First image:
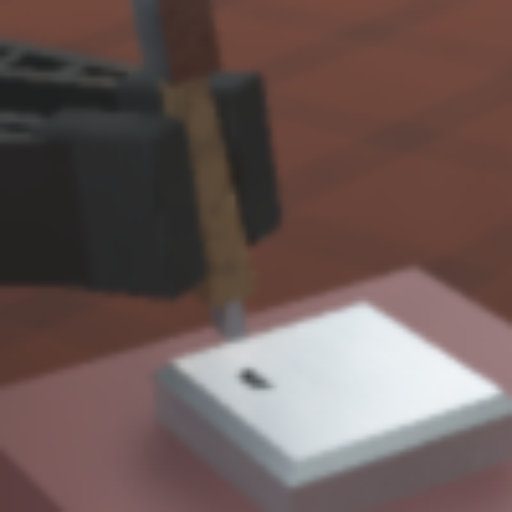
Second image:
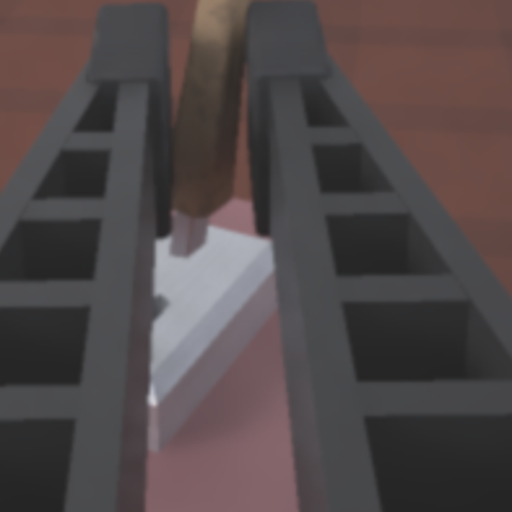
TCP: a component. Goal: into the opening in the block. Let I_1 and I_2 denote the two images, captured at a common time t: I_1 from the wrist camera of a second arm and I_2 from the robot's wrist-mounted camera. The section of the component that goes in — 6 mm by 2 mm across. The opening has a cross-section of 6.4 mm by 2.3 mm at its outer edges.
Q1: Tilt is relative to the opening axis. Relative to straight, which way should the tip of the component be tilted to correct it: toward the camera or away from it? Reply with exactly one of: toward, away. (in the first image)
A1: toward
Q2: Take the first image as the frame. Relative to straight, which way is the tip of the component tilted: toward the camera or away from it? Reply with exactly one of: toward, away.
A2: away
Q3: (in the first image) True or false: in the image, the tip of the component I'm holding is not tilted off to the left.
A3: True
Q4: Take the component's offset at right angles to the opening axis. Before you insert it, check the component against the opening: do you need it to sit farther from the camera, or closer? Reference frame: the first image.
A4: Farther
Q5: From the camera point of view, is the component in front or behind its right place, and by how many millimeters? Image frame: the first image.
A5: In front, 3.6 mm
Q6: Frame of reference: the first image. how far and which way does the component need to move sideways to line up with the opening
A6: 2.5 mm right
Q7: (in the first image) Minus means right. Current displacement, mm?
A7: 2.5 mm
